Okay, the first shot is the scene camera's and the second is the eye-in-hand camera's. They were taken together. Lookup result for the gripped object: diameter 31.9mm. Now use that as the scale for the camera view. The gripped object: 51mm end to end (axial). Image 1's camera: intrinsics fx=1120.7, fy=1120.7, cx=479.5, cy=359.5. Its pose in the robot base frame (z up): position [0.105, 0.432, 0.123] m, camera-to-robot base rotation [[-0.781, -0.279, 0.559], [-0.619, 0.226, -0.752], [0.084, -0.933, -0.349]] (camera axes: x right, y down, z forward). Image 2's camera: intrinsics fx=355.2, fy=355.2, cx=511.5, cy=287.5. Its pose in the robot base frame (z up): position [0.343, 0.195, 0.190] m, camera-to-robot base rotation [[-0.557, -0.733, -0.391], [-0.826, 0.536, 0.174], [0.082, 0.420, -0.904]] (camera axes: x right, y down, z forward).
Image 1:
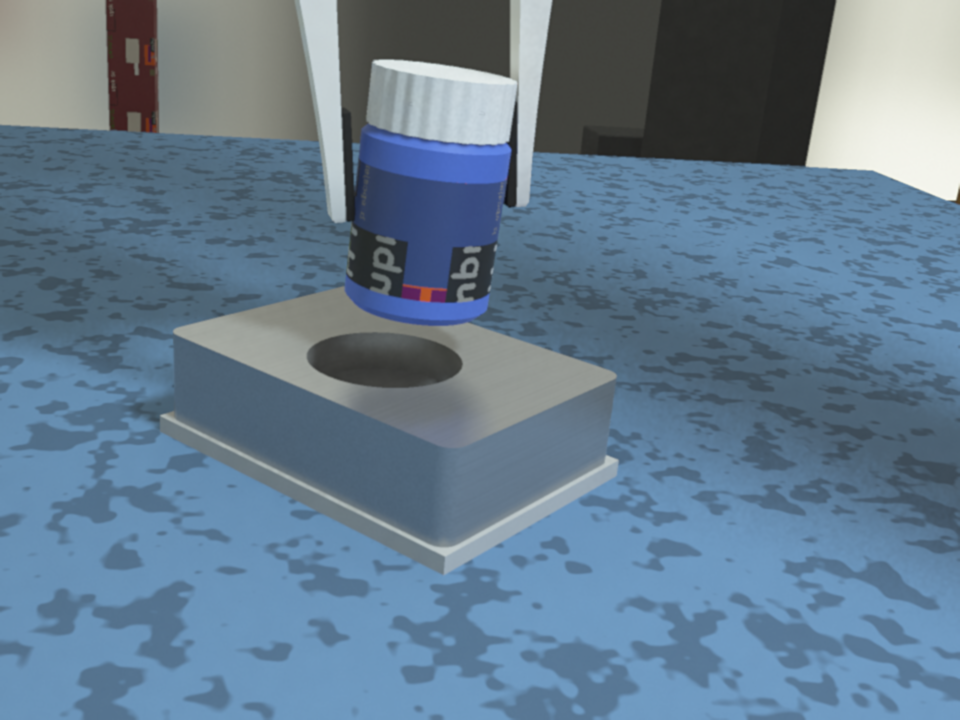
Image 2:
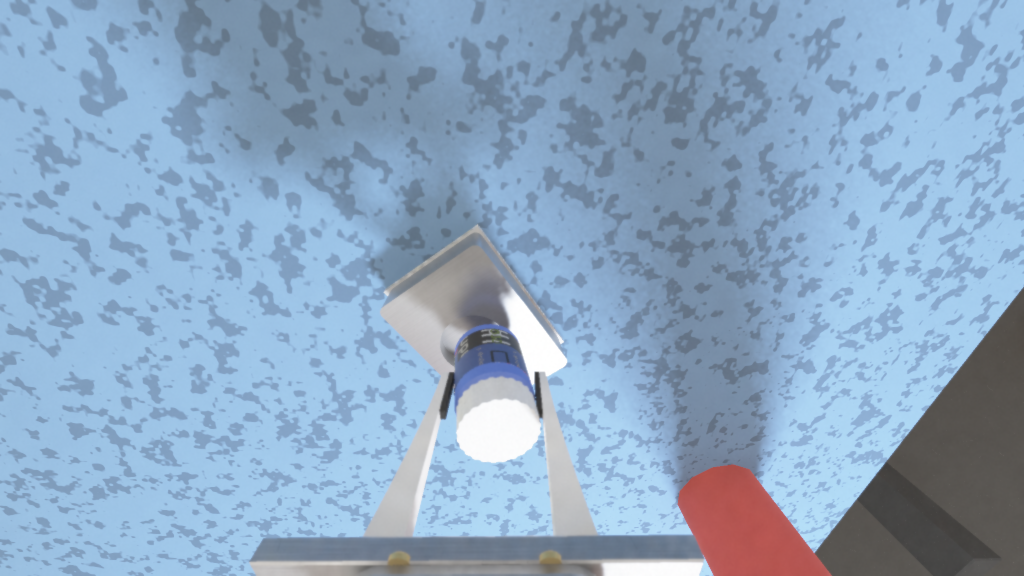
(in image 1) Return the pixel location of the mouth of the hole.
(385, 358)
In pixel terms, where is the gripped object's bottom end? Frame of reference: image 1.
(415, 305)
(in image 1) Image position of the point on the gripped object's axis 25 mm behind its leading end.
(429, 194)
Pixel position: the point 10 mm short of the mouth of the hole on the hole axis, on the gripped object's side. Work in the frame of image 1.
(387, 315)
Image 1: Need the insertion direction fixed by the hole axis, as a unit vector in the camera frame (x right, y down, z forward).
[-0.08, 0.93, 0.35]
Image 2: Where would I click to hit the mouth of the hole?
(473, 344)
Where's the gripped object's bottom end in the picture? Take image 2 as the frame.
(487, 350)
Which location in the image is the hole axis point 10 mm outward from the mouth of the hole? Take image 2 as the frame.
(473, 356)
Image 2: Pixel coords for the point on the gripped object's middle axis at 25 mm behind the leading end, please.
(492, 384)
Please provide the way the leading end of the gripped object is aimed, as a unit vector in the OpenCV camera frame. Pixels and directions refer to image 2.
[-0.14, -0.41, 0.90]
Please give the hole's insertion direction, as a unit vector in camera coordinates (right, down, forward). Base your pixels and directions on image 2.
[-0.08, -0.42, 0.90]
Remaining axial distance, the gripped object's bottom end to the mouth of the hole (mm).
11.0 mm
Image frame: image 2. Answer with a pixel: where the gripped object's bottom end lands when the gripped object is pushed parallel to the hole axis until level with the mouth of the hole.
(487, 338)
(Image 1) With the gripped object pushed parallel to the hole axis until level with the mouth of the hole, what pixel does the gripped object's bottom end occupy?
(412, 351)
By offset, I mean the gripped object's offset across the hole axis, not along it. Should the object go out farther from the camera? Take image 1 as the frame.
No
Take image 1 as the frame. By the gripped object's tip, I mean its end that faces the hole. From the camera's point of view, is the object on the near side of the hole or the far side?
The far side.
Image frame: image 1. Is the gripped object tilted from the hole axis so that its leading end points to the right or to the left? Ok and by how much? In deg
3 degrees left
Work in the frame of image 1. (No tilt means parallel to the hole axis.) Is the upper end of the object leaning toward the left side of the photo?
No
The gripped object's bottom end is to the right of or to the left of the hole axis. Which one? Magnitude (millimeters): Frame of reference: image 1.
5.9 mm right
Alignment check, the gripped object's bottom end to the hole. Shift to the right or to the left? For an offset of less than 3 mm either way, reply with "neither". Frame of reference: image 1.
Left
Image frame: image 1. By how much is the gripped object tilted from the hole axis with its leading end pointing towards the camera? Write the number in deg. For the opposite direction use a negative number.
+1
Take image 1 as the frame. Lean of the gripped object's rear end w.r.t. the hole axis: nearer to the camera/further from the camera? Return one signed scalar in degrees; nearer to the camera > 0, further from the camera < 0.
-1
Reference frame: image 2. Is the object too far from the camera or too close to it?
Too close to the camera, by 3.8 mm.
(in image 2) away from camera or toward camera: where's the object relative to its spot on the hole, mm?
toward camera, 3.8 mm
